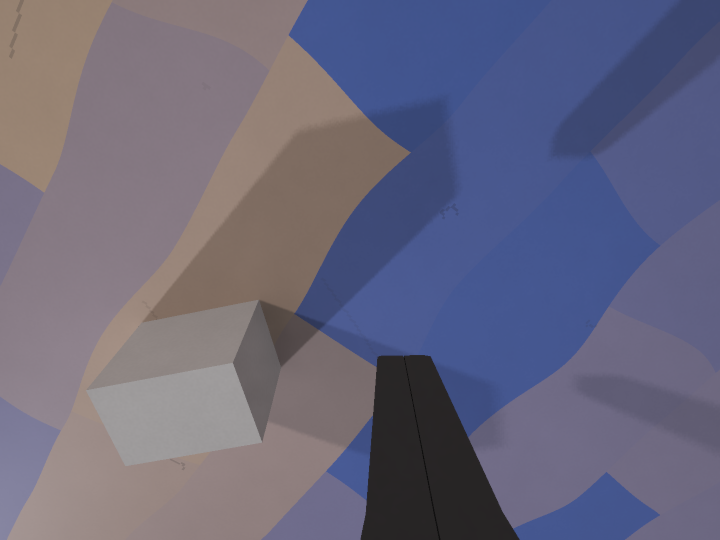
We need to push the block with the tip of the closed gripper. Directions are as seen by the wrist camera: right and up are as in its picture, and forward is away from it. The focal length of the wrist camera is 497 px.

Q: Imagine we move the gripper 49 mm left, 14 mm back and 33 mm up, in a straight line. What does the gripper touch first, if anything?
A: Nothing

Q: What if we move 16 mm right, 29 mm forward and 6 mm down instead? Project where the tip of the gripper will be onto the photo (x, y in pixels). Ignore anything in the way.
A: (450, 366)
